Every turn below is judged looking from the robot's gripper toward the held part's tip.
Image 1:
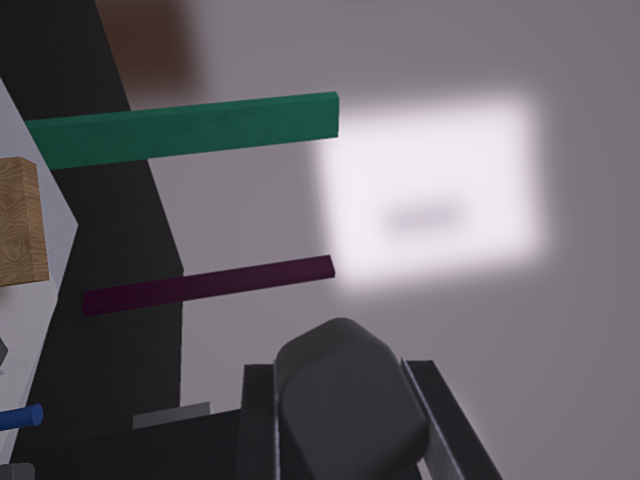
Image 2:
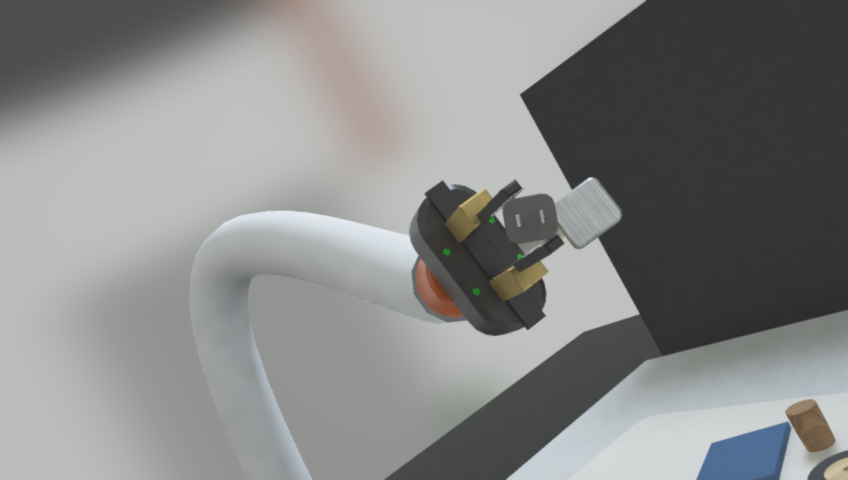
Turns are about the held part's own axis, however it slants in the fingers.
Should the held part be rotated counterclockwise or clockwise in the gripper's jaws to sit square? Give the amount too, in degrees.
27° clockwise
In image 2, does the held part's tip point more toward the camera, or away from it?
toward
